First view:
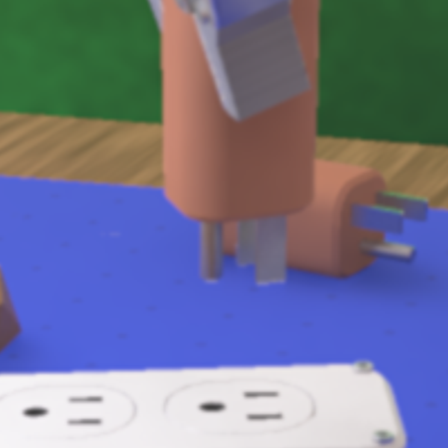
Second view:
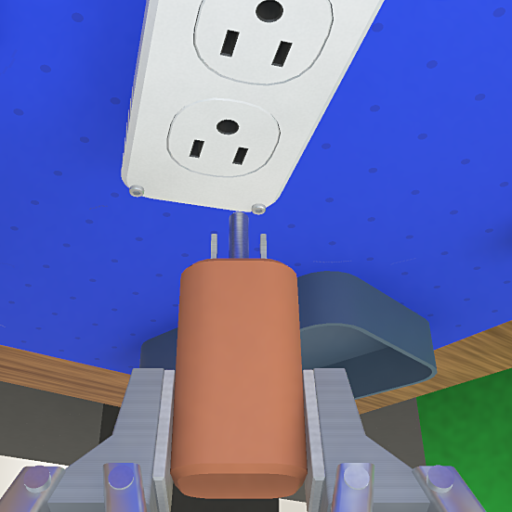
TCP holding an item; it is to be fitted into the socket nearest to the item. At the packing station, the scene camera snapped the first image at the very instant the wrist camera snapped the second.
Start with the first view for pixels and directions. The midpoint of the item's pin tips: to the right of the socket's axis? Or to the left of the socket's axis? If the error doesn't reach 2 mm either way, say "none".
none

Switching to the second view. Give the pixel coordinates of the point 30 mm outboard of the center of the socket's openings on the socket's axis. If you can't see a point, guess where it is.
[221, 231]

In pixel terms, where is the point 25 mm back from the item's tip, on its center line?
[238, 317]

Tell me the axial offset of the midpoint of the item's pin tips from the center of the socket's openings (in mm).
28.6 mm

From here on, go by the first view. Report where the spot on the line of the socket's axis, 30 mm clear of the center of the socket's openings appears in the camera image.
[240, 276]

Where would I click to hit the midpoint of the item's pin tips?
[237, 275]

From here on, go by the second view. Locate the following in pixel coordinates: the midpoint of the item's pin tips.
[238, 228]

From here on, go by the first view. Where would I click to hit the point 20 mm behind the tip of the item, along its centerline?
[238, 185]

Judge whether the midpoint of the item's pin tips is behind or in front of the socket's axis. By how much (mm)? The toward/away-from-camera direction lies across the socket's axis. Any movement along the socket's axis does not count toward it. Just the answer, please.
behind, 4.5 mm

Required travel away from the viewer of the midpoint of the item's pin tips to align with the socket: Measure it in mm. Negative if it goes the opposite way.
-4.5

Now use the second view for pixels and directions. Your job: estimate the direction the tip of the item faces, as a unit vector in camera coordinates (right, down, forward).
[0.00, -0.85, 0.52]

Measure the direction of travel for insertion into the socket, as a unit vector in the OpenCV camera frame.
[0.00, -0.85, 0.52]

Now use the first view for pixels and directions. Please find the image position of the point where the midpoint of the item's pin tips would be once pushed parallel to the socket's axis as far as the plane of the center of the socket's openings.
[237, 398]

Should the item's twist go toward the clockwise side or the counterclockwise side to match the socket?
clockwise

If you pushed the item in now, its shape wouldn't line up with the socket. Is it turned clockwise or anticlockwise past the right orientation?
It's turned anticlockwise past it.

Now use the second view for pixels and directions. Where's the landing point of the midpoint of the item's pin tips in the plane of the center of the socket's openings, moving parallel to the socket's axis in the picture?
[238, 143]

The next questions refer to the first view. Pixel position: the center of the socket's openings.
[239, 406]

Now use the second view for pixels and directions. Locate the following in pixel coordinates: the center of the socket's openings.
[222, 141]

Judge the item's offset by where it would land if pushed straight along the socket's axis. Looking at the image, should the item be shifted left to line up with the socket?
Yes
